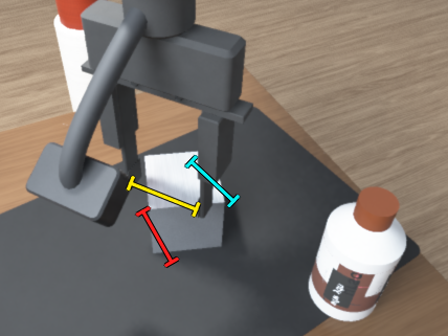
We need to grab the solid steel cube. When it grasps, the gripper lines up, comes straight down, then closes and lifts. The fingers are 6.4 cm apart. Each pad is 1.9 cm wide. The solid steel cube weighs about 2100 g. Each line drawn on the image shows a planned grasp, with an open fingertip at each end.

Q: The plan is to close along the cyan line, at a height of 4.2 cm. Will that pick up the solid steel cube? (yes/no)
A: no
